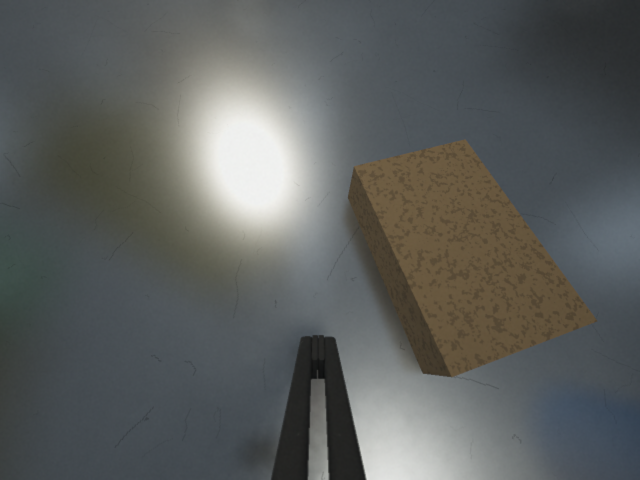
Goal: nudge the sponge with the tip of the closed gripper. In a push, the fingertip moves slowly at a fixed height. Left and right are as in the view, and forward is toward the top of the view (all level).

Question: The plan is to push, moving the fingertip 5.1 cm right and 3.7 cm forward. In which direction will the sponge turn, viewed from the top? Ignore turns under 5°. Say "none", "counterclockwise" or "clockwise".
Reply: none
